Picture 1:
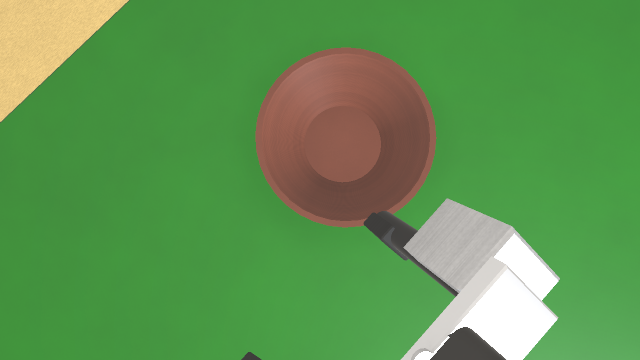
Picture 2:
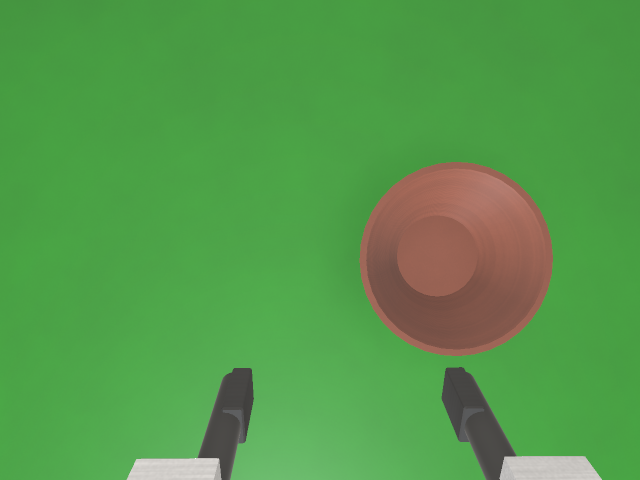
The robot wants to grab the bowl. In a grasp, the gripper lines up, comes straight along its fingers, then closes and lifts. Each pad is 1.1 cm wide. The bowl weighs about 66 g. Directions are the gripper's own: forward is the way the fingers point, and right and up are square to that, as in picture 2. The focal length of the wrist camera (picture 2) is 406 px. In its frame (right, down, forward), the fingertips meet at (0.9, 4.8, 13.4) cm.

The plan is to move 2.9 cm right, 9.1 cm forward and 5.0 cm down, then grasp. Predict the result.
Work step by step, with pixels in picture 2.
Open fingertips: (329, 347) and (437, 346)
Their height above the table: 1.3 cm
Way in: clear.
Between the pads: nothing. They close 0.5 cm to the side of it.
Answer: The fingers miss it, and close on air.

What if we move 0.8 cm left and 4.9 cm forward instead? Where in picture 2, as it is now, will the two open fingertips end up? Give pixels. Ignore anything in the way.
(251, 308) and (393, 307)

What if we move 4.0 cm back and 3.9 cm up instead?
(215, 363) and (521, 362)

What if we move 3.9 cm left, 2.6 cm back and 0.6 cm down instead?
(97, 466) and (327, 465)

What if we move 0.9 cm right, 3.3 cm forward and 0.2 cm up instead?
(285, 324) and (440, 323)

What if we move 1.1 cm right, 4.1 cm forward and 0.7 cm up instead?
(291, 304) and (441, 303)

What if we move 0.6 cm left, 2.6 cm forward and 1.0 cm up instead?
(244, 315) and (409, 314)

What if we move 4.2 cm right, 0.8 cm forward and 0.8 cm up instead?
(377, 349) and (559, 349)
